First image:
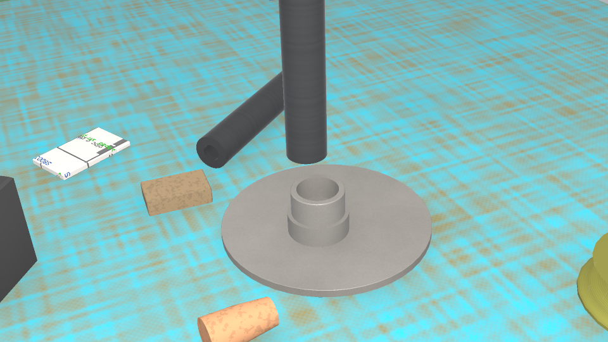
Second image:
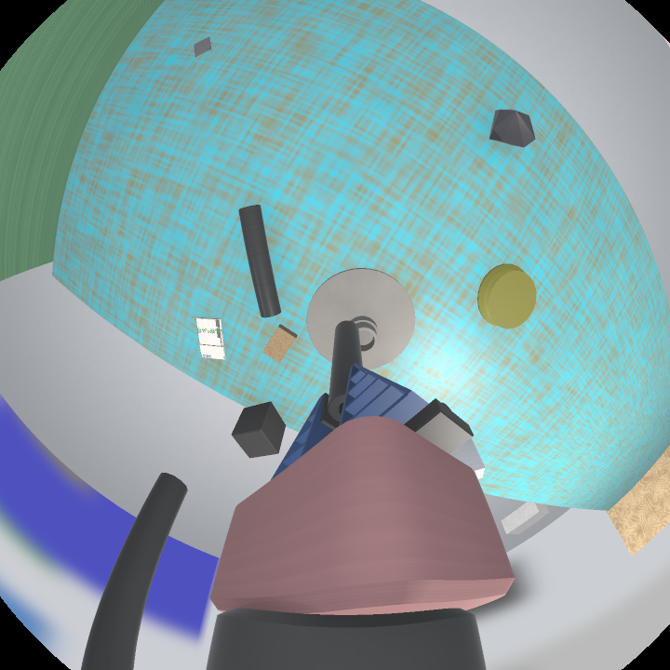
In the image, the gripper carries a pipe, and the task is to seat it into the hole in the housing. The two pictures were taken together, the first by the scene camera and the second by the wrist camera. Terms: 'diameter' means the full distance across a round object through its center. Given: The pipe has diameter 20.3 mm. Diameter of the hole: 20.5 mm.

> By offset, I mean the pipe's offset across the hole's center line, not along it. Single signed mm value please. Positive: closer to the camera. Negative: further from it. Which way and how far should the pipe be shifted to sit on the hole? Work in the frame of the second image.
-13.9

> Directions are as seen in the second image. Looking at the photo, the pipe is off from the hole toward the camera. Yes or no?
Yes

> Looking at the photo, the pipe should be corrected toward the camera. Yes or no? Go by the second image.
No

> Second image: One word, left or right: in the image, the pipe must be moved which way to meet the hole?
right

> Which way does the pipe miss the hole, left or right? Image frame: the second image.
left

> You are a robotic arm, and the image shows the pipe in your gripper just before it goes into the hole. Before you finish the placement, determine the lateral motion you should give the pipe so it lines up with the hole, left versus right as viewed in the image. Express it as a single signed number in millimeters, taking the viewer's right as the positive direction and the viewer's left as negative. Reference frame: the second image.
+13.5 mm
